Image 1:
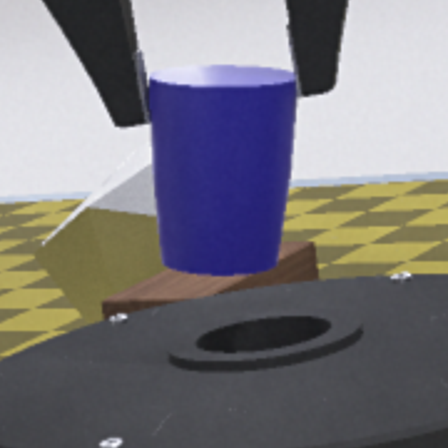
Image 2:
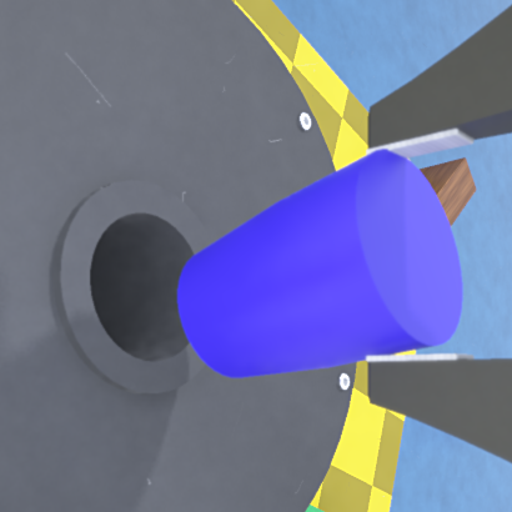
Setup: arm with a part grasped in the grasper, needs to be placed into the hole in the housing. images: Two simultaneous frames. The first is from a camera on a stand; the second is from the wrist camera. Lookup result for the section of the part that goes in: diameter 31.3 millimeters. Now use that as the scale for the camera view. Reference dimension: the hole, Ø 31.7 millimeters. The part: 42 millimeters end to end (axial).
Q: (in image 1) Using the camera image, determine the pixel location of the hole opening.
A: [263, 333]
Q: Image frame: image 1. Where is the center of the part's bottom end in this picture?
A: [219, 261]
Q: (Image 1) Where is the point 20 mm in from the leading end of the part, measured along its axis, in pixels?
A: [221, 175]
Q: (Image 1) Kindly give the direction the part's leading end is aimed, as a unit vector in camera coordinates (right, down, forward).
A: [0.01, 0.95, 0.32]
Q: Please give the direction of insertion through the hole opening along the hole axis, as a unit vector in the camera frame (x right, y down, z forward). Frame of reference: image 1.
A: [0.16, 0.95, 0.26]
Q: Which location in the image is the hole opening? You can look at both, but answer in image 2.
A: [150, 287]
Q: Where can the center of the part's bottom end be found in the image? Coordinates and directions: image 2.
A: [226, 313]
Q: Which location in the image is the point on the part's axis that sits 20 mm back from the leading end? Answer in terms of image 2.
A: [305, 285]
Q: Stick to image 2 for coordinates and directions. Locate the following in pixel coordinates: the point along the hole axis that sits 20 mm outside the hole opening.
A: [218, 275]
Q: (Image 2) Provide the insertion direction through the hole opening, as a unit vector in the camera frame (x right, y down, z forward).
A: [-0.73, 0.04, 0.68]
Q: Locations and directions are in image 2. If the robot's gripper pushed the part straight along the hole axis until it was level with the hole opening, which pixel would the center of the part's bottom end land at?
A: [163, 321]
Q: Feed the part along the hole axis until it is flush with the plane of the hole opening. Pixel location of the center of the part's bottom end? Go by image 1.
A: [230, 340]
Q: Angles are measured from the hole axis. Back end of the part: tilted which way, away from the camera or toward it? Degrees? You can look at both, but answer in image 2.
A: Away from the camera, 3°
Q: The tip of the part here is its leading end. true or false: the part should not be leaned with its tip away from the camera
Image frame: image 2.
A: false
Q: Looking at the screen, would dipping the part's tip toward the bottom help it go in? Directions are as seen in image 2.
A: No
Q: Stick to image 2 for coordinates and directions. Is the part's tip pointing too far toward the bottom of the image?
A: Yes
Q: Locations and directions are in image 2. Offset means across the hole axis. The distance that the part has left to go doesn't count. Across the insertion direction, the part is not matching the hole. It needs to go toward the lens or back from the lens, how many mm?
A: Toward the lens, 2.1 mm.
